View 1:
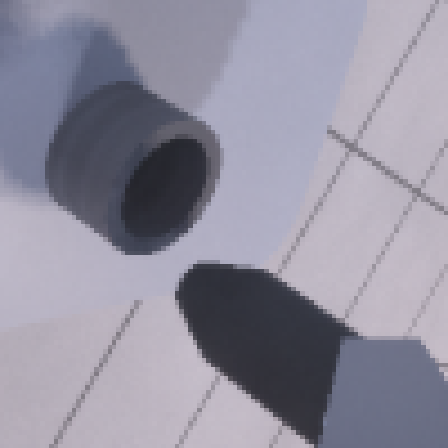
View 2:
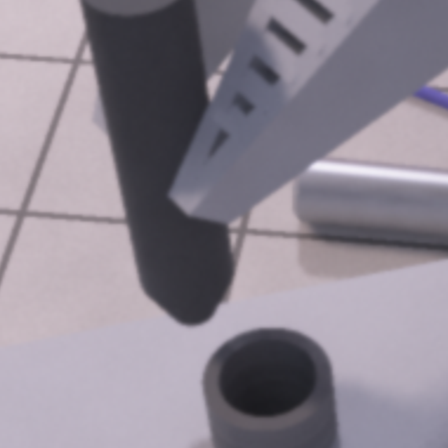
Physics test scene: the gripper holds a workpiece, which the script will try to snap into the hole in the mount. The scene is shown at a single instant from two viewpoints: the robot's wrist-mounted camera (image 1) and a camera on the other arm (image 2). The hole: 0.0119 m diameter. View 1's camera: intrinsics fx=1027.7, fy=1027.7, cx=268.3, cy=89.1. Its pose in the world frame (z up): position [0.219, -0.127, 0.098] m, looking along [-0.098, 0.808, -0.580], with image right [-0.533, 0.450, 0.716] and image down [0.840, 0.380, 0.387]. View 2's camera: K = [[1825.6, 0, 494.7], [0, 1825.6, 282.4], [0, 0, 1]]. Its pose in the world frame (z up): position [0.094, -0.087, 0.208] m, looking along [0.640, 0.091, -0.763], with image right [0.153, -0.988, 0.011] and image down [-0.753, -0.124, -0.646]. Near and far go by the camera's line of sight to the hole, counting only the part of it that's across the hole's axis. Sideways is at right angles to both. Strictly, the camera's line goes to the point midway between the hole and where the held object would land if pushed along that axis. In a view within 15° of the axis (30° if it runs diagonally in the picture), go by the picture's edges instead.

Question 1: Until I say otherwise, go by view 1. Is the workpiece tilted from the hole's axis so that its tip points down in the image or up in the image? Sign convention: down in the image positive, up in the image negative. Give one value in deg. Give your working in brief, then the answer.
Tip at (194, 284)
10 mm back along its center line: (258, 331)
If it were straight, that would be at (258, 331)
The difference has a component of 0.0 px up in the image
At about 9.68 px/mm, that's 0.0 / 9.68 = 0.0 mm
Its back end leans asin(0.0 / 10) = 0° that way
Answer: 0
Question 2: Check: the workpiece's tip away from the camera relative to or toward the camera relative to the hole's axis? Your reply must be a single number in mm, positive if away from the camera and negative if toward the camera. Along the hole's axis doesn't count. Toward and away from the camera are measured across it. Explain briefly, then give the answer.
View 1: tip at (194, 284), hole at (166, 188)
View 2: tip at (193, 308), hole at (267, 377)
Let g be the gap along the axis, d the offset away from view 1's camera, and s the offset downward in view 1
s ≈ 6.5 mm
In view 1 it looks 8.5 mm out along the axis: 0.79 g + 0.61 d - 0.02 s = 8.5
In view 2 it looks -7.8 mm across the axis (right is positive): -0.91 d + 0.41 s = -7.8
Solving: g = 2.0 mm, d = 11.5 mm
Answer: +11.5
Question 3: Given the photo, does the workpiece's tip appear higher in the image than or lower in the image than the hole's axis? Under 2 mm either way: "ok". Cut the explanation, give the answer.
Lower
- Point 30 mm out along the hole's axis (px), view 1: (392, 341)
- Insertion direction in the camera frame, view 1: [-0.72, -0.39, 0.58]
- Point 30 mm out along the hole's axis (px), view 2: (244, 210)
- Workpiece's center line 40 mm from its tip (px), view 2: (150, 70)
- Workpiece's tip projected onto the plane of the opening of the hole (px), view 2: (195, 319)
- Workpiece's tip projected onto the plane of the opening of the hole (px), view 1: (182, 275)
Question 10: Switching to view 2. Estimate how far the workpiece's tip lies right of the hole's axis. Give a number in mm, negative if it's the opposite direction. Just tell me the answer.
-7.5
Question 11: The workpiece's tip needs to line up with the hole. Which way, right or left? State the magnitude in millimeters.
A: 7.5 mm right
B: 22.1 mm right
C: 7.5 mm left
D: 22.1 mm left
A
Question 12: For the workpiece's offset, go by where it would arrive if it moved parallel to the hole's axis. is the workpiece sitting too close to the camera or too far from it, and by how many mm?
too far from the camera, 10.9 mm
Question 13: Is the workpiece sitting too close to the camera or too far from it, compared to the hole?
Too far
